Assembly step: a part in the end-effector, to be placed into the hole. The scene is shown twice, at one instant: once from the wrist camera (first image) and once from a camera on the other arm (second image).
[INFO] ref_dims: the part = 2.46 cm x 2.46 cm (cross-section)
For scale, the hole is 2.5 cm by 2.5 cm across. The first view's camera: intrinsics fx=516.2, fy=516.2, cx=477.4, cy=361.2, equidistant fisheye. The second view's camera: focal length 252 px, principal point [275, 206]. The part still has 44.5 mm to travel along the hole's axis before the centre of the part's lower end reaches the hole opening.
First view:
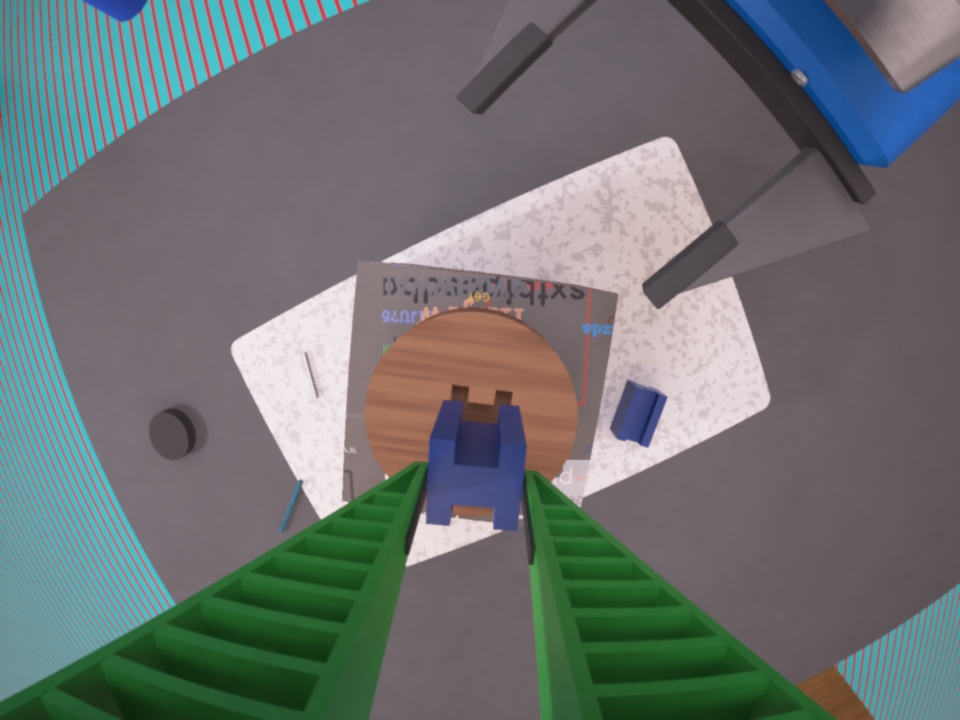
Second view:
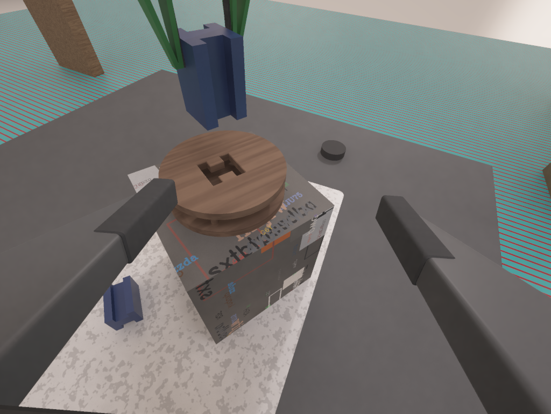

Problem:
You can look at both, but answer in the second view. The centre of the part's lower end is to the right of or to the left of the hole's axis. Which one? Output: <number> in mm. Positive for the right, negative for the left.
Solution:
2.2

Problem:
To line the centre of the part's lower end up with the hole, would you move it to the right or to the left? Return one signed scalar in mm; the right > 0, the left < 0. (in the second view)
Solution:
-2.2

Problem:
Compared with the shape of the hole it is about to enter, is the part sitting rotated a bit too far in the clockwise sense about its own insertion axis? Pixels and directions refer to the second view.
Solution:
No

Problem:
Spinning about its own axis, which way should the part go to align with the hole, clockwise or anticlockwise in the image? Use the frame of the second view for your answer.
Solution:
It should go clockwise.

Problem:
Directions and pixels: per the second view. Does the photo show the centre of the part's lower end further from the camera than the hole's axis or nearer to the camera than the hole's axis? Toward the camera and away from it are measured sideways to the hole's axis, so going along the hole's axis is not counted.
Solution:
nearer

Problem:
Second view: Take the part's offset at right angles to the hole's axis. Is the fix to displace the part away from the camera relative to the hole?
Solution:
Yes

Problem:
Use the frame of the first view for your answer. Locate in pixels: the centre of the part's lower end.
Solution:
[478, 438]

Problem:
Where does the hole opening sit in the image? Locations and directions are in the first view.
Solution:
[479, 417]

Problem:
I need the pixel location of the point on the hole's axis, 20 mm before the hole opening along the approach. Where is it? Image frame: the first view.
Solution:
[477, 432]

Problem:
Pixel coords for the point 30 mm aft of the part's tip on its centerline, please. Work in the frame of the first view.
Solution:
[475, 474]

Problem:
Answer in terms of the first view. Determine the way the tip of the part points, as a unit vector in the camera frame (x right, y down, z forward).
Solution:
[0.03, -0.18, 0.98]

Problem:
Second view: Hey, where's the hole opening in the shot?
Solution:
[221, 168]

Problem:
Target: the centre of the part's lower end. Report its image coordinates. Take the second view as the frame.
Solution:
[216, 113]

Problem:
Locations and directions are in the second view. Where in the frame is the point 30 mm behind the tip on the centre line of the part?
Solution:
[207, 54]

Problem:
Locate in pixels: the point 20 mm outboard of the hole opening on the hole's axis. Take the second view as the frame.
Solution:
[217, 144]

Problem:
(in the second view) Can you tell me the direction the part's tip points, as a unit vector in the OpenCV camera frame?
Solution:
[-0.04, 0.65, 0.76]

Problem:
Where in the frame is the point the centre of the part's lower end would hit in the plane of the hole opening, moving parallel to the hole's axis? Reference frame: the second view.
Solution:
[225, 173]

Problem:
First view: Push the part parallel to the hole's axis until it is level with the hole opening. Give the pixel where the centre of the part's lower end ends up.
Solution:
[481, 403]
